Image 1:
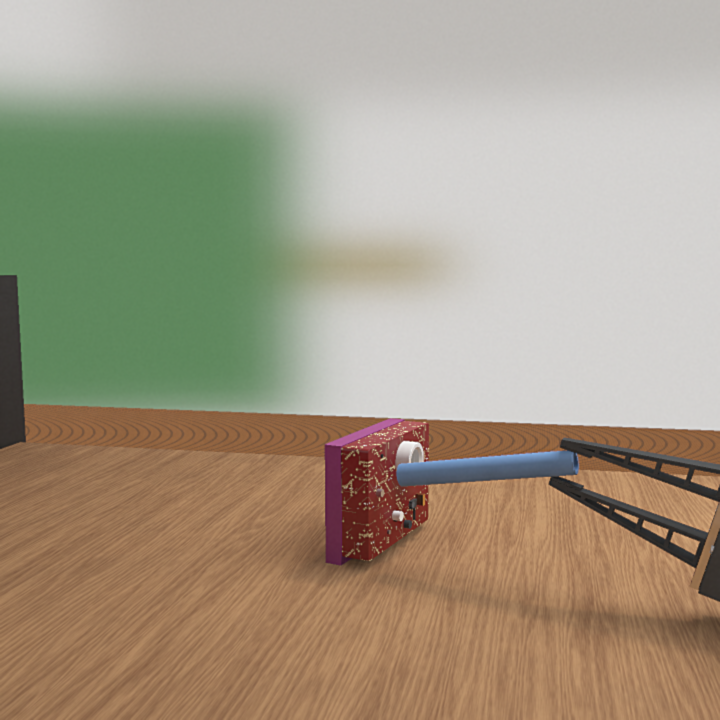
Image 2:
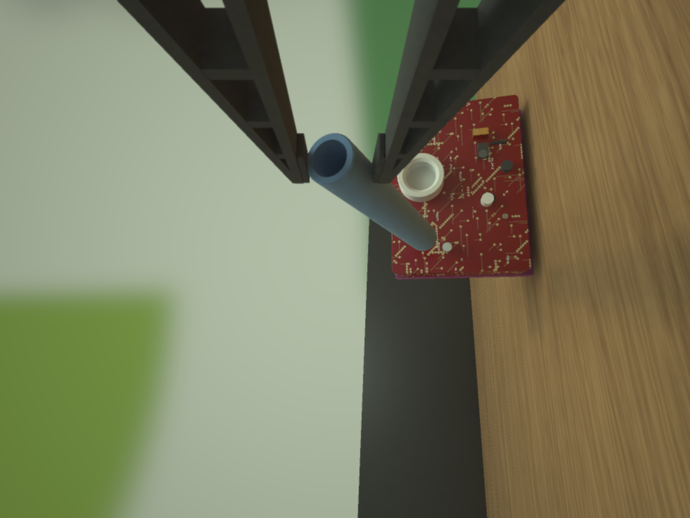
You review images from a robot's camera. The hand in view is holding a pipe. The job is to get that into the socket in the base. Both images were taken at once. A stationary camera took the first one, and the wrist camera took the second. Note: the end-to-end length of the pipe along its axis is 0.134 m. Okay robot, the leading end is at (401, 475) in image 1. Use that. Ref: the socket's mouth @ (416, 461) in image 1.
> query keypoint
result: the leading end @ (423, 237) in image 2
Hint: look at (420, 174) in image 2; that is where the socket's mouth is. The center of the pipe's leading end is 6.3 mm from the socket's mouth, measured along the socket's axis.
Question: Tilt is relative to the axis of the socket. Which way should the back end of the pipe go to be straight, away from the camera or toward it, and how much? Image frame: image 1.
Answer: Away from the camera, 2 degrees.

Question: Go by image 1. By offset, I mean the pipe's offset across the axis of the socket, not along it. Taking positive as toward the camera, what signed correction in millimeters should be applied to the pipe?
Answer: -42.2 mm

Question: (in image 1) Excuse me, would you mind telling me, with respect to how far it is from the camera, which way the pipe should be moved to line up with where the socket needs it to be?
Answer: Farther from the camera

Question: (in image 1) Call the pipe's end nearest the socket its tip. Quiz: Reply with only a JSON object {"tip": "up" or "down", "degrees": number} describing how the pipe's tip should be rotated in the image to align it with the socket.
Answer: {"tip": "up", "degrees": 10}

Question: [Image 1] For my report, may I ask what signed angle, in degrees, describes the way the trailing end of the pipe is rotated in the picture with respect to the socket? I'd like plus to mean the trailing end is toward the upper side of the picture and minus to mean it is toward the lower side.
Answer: +10°
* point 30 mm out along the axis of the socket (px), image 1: (451, 465)
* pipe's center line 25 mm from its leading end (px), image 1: (431, 472)
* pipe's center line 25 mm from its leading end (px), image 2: (413, 229)
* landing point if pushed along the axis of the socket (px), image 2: (423, 239)
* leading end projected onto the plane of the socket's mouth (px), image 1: (394, 474)
